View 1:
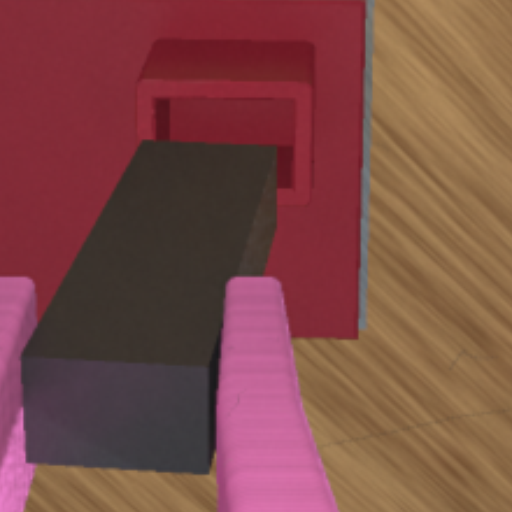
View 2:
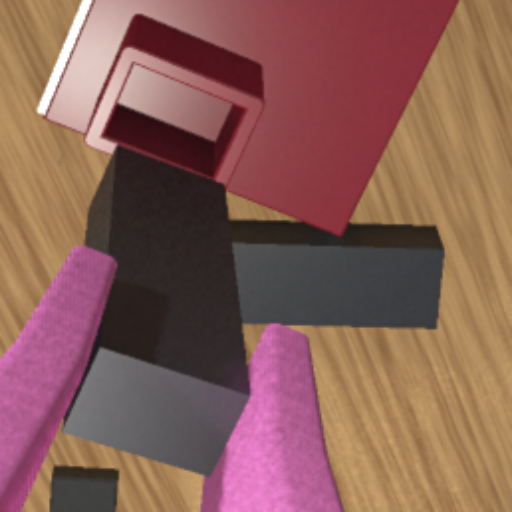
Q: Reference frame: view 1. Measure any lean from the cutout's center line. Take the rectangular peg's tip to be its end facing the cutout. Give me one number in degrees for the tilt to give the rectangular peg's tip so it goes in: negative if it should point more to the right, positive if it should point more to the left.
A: +4°

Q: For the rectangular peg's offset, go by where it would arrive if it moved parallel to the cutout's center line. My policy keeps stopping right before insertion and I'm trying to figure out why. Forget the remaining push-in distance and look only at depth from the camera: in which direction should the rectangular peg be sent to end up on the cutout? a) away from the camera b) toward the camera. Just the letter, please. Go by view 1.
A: a

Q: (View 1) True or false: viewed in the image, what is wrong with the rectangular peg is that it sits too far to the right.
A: False
